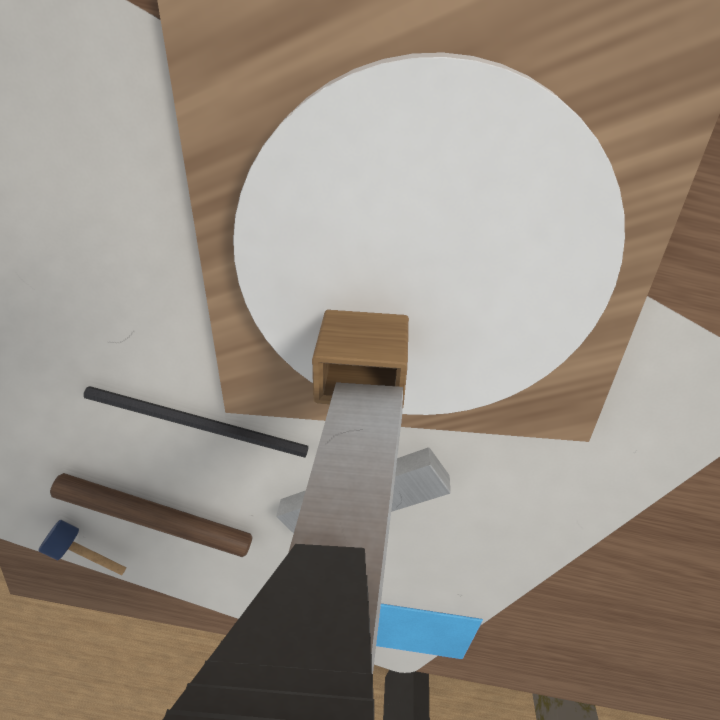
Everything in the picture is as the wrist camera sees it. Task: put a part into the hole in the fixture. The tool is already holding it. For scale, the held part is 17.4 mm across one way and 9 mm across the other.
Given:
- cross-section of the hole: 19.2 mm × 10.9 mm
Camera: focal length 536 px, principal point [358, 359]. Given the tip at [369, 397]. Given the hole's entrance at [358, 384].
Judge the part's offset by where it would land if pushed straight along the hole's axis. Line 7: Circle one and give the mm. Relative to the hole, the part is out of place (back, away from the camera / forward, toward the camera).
Back, away from the camera, 2.4 mm

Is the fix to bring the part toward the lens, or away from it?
Toward the lens, 2.4 mm.

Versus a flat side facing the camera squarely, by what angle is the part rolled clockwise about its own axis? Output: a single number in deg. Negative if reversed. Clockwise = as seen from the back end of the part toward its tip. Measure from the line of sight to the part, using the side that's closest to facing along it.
-9

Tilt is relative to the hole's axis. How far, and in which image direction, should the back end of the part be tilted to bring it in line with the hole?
3° to the right

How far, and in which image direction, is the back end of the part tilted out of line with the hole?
3° to the left

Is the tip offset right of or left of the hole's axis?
right

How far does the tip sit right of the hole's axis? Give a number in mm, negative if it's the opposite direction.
3.3

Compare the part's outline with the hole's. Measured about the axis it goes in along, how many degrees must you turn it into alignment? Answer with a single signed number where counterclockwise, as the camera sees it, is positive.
-3 degrees

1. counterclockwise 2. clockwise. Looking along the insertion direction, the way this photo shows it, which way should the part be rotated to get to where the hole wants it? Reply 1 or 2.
2
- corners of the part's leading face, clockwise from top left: [338, 382], [401, 387], [400, 411], [339, 406]
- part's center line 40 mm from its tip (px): [345, 523]
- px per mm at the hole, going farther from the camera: 2.9
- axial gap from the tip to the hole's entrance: 1.7 mm
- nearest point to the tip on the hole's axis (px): [358, 388]
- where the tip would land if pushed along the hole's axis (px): [370, 392]
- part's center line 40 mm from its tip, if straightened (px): [355, 524]
